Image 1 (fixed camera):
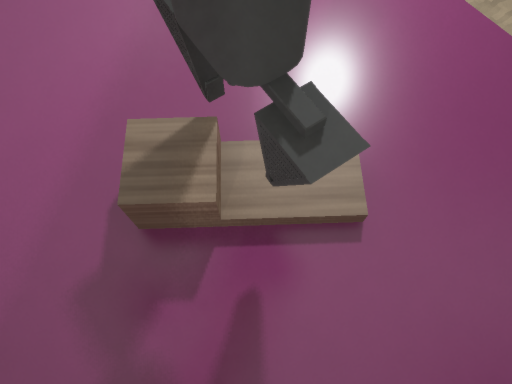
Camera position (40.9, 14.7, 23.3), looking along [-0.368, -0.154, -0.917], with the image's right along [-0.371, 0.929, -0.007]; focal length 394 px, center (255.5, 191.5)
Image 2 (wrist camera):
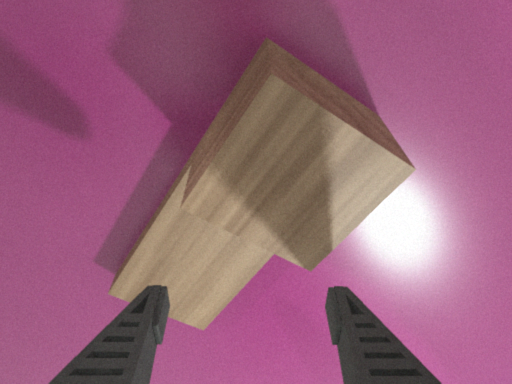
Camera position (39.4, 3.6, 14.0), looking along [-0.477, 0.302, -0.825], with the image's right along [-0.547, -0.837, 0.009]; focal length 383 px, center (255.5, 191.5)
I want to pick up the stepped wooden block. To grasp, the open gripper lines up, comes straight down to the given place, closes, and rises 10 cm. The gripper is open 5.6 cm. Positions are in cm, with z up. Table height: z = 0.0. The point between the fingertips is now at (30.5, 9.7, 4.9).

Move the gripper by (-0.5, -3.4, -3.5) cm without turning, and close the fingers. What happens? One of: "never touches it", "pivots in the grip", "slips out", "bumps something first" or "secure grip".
bumps something first
